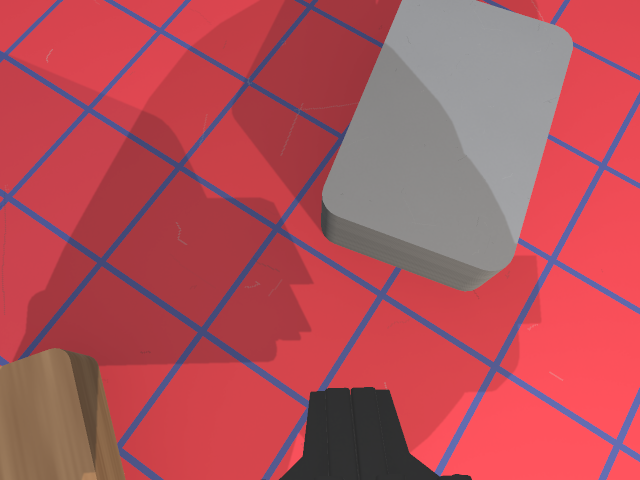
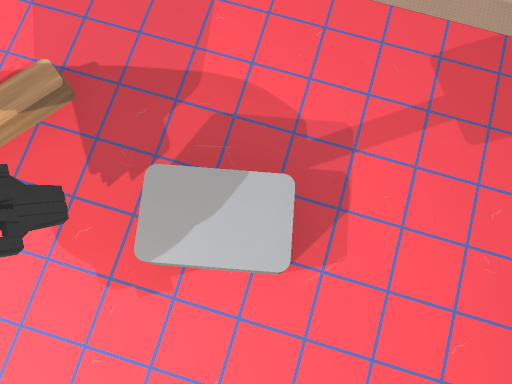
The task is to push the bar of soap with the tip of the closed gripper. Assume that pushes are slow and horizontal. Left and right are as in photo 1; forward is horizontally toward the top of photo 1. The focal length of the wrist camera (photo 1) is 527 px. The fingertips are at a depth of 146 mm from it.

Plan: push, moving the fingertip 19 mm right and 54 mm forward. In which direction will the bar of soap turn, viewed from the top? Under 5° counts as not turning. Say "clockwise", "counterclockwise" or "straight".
straight

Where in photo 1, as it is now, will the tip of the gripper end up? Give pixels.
(406, 222)
